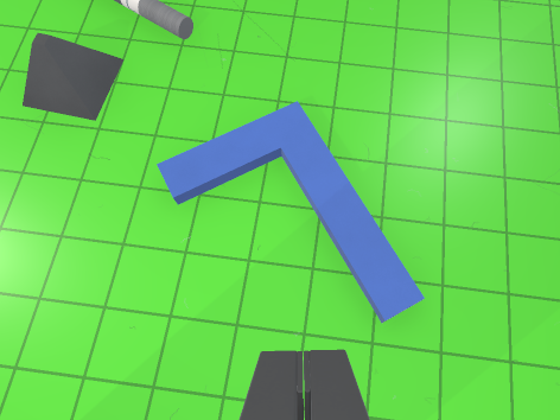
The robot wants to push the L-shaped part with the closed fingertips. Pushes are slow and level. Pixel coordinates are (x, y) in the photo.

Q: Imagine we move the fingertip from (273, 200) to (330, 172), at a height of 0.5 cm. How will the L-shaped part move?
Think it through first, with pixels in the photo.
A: In the photo, it goes mostly right.
The center of mass is at (297, 189).
The push's line passes through the center of mass.
Pushing right, through the center of mass, slides it with almost no turn.
Answer: It slides along with almost no turn.
